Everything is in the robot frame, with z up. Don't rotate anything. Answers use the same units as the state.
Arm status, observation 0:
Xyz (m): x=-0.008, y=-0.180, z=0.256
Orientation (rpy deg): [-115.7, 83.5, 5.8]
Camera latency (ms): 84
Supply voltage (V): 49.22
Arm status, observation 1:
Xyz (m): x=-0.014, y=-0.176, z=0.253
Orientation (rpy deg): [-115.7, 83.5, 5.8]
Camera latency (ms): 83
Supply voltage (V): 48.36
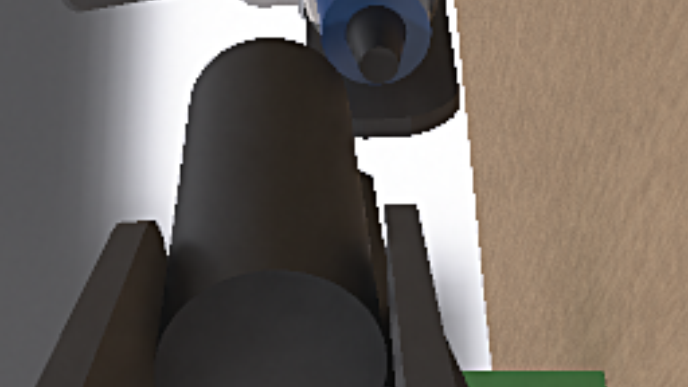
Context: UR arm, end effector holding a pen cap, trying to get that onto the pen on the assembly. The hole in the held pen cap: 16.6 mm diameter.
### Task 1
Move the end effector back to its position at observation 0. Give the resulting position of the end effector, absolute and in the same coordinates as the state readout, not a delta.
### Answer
x=-0.008, y=-0.180, z=0.256
